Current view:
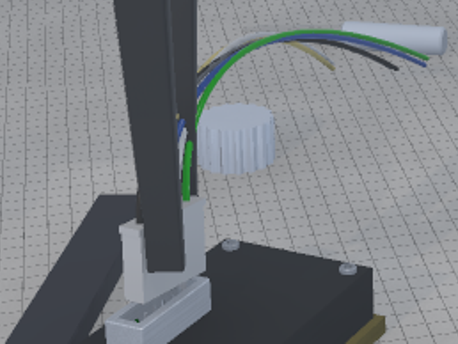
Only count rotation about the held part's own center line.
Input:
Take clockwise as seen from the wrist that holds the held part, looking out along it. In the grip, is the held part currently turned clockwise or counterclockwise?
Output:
Clockwise
